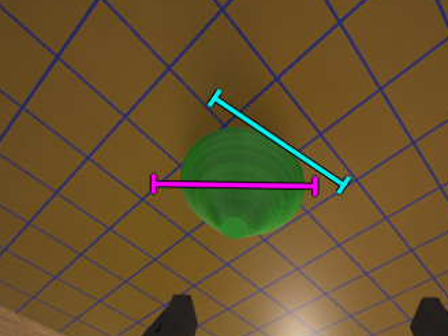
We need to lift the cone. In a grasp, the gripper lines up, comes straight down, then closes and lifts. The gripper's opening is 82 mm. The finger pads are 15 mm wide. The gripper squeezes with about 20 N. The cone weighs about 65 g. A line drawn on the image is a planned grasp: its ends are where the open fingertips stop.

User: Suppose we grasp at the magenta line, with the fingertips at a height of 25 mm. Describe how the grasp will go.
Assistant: It slips out of the fingers as they lift.
